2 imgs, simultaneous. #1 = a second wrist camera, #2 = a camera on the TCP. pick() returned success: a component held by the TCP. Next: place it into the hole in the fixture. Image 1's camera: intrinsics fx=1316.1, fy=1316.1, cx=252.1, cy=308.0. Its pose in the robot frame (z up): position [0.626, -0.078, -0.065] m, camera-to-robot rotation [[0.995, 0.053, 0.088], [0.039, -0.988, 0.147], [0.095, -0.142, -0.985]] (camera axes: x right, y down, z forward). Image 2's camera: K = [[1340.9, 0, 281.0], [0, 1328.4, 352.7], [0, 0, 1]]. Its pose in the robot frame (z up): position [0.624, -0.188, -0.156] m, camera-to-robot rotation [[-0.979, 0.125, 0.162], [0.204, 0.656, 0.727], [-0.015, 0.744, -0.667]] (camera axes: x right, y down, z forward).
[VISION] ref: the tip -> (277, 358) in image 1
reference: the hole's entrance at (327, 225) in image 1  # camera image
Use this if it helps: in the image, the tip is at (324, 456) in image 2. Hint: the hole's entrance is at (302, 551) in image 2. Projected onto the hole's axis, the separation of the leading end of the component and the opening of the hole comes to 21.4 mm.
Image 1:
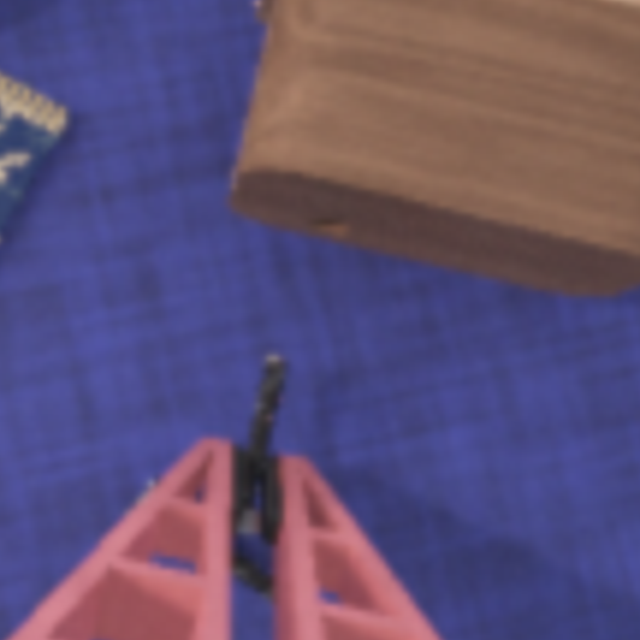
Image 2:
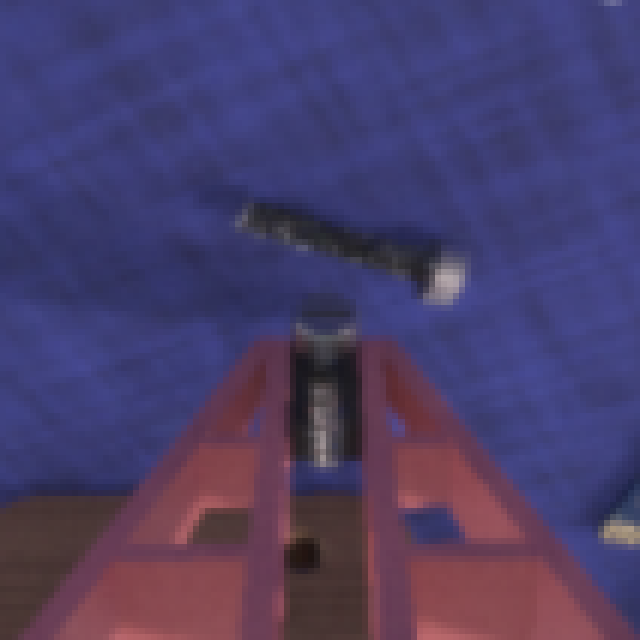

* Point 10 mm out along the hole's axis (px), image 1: (314, 289)
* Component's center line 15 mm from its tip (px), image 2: (324, 378)
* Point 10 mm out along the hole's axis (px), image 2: (301, 509)
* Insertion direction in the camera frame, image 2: [0.03, 0.67, 0.74]
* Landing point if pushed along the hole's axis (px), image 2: (325, 550)
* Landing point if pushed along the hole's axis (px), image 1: (307, 221)
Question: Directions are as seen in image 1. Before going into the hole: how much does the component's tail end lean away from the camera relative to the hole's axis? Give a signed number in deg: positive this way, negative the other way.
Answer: 0
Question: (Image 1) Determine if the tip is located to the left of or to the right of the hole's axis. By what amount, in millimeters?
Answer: 3.1 mm left
